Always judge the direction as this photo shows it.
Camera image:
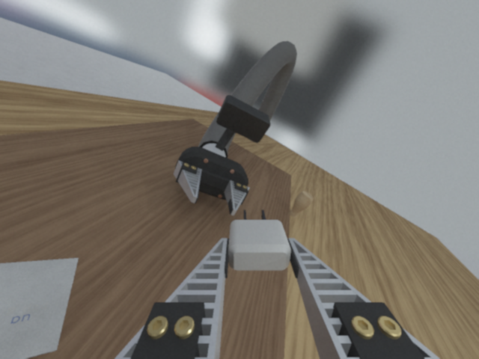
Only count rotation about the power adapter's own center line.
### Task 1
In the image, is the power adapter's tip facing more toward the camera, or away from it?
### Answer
away
